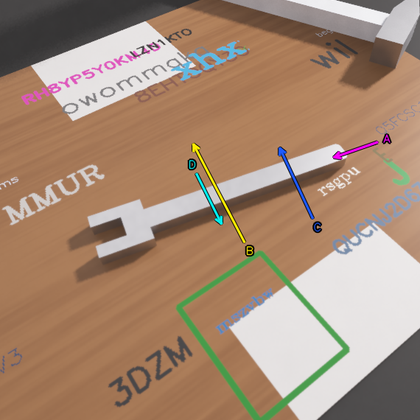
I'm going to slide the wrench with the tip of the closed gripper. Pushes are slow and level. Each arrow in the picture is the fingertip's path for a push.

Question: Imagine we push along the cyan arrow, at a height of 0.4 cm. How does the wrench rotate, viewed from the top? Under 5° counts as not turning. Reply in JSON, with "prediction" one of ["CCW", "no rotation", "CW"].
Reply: {"prediction": "CCW"}
